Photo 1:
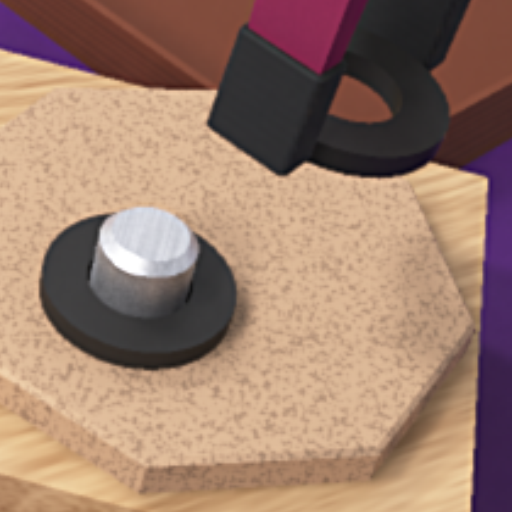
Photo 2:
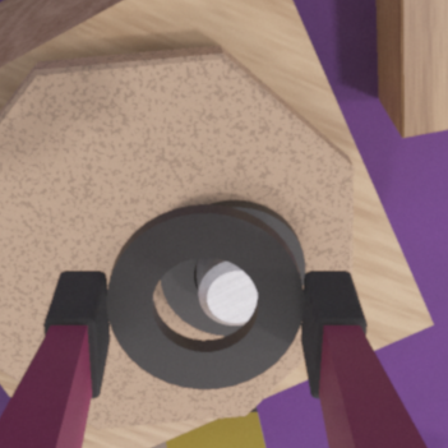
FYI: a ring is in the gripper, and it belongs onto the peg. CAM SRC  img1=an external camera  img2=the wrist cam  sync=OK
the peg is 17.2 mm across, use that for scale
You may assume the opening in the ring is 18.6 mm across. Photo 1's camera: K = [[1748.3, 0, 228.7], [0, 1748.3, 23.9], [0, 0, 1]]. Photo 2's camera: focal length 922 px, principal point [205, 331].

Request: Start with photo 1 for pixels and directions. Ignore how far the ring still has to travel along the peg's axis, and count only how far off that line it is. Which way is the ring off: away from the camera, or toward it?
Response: toward
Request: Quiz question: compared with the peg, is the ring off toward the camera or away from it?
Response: Toward it
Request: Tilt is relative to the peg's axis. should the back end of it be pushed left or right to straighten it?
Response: left
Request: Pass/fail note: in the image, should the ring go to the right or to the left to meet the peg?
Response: To the left
